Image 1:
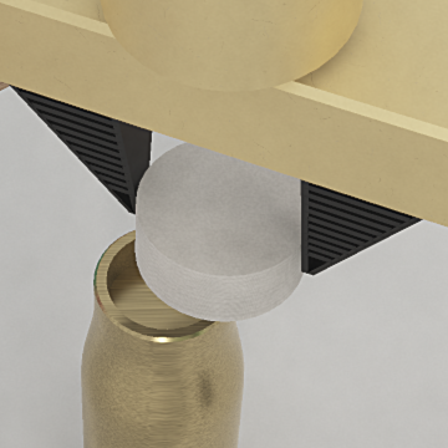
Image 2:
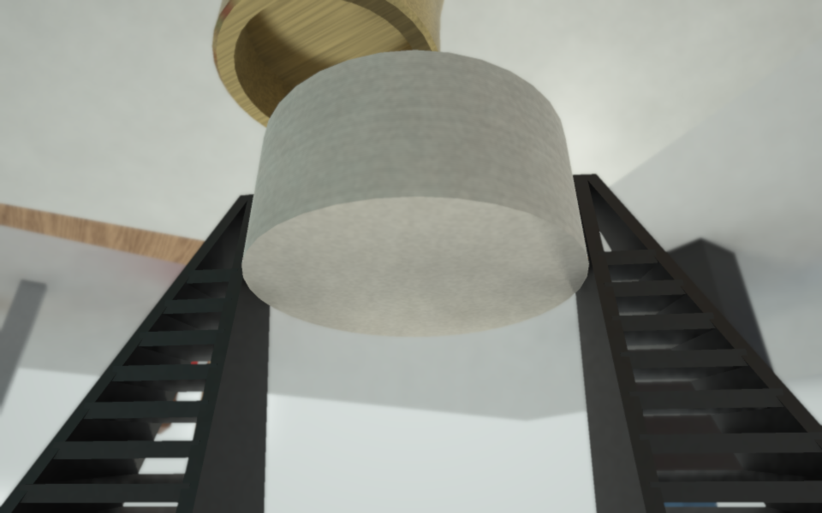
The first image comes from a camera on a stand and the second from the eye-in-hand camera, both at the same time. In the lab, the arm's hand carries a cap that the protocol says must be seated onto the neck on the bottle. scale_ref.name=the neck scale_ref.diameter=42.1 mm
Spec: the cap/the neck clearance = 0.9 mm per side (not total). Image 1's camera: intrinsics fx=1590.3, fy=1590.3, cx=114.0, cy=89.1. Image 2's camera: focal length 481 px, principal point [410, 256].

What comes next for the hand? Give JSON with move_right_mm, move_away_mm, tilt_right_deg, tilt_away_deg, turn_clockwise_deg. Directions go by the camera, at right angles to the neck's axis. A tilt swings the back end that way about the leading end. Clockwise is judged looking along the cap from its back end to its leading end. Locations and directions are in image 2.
{"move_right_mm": -15.5, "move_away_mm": 4.0, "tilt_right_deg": 0, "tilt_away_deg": 0, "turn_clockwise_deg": 0}

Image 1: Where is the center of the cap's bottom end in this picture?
[220, 250]

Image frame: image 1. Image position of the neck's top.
[165, 279]

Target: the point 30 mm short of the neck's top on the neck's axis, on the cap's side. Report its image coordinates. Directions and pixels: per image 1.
[167, 216]

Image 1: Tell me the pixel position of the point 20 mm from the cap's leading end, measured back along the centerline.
[224, 206]

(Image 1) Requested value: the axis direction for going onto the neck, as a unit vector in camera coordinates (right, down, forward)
[0.01, 0.68, 0.74]

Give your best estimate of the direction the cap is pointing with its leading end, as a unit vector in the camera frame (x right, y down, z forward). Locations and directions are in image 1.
[0.00, 0.68, 0.74]

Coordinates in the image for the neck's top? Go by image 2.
[330, 81]

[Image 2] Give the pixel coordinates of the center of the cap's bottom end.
[414, 169]

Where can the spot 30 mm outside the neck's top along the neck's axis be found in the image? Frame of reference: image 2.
[315, 218]

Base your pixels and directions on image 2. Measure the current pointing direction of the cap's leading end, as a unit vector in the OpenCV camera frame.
[0.00, -0.90, 0.45]

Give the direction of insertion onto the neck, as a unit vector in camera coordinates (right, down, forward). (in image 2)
[0.00, -0.90, 0.44]

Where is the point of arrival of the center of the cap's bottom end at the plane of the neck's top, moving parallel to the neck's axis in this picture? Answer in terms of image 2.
[414, 72]

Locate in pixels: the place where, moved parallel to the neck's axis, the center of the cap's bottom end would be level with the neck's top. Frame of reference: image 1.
[217, 296]

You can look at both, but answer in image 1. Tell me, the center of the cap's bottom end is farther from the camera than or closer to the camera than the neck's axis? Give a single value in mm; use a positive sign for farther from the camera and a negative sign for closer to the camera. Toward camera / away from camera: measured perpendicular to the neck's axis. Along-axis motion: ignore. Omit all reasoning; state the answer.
-5
